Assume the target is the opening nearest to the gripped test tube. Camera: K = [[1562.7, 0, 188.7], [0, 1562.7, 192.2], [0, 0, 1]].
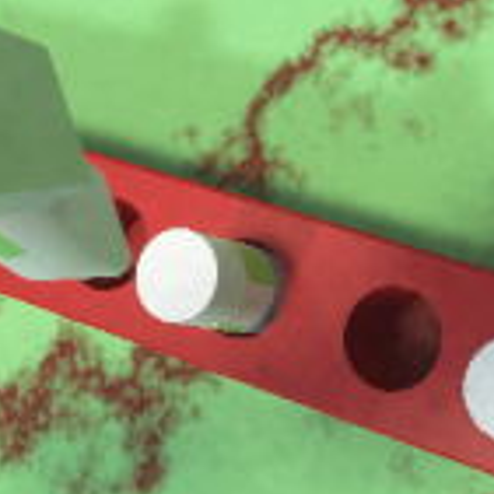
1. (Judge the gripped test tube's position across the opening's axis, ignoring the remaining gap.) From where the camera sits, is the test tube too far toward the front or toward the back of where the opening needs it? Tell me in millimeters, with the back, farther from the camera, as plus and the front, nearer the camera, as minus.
+2.4 mm
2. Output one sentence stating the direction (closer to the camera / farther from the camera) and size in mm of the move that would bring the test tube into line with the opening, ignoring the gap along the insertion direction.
Move it 2.4 mm closer to the camera.
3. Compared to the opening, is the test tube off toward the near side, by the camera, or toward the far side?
Toward the far side, 2.4 mm.
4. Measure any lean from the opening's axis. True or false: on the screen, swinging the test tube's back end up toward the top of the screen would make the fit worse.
True
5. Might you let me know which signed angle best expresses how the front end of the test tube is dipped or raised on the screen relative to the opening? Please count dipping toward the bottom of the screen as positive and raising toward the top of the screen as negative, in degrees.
+14.4°
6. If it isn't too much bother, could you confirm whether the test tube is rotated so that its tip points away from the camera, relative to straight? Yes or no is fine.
No
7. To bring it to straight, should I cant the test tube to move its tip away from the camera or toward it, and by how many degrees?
Tip away from the camera, 4.3°
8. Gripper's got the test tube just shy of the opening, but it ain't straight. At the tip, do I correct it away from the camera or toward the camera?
Away
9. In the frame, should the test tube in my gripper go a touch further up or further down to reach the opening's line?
down
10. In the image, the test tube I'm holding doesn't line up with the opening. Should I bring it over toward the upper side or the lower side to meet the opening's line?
lower
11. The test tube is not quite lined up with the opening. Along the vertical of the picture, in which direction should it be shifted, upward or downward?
Downward
